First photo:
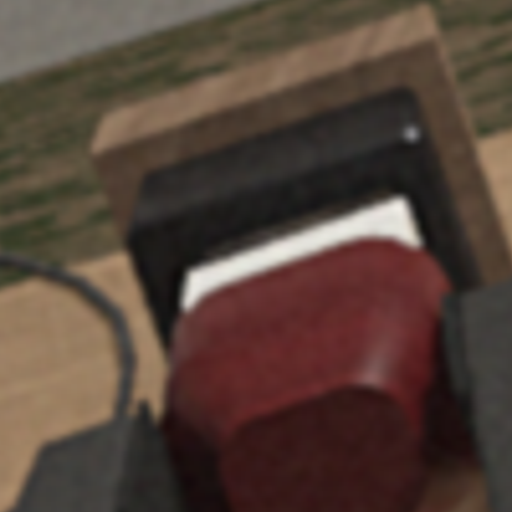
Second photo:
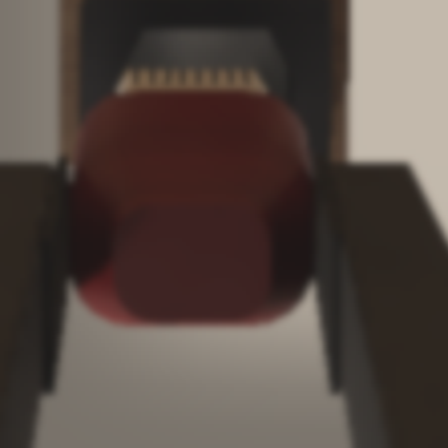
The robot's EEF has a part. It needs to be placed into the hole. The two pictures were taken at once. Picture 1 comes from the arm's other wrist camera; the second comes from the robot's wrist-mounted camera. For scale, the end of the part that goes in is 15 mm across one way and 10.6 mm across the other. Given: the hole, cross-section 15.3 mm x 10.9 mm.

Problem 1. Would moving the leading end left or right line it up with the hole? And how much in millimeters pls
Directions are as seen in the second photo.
right, 1.3 mm
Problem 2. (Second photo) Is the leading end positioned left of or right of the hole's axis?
left
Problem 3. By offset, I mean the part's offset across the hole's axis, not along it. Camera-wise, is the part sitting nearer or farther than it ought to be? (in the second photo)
farther
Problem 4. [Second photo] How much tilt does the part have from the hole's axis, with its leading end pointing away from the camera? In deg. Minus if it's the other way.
0
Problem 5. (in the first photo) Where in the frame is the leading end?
(323, 308)
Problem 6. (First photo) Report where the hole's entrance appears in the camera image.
(312, 296)
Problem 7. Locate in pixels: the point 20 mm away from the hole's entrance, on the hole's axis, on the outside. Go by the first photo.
(311, 397)
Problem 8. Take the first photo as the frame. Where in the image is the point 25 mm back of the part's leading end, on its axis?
(323, 448)
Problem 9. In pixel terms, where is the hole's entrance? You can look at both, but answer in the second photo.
(205, 91)
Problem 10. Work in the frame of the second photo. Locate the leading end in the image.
(191, 132)
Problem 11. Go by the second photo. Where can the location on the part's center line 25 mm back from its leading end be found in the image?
(191, 245)
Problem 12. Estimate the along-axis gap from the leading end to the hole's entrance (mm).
7.5 mm
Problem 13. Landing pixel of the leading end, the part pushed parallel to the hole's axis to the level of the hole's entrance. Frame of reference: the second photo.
(191, 105)
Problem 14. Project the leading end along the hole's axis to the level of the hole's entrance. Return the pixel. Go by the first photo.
(323, 274)
